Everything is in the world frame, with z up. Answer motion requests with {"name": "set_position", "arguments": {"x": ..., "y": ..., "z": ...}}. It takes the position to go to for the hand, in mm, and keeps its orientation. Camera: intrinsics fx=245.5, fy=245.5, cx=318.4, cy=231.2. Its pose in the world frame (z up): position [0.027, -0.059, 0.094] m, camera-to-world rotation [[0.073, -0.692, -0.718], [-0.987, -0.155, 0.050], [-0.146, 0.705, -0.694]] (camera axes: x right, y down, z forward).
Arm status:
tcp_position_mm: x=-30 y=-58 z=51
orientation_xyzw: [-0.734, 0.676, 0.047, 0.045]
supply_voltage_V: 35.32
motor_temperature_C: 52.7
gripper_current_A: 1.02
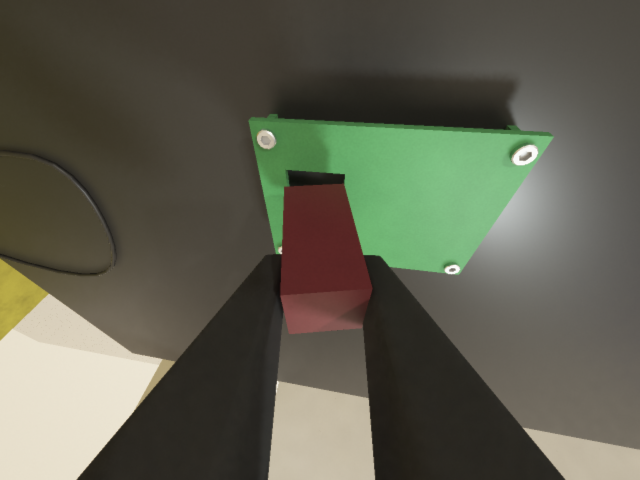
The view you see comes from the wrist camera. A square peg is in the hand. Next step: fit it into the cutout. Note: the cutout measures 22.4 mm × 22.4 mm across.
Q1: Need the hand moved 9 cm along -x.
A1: {"name": "set_position", "arguments": {"x": -120, "y": -58, "z": 51}}
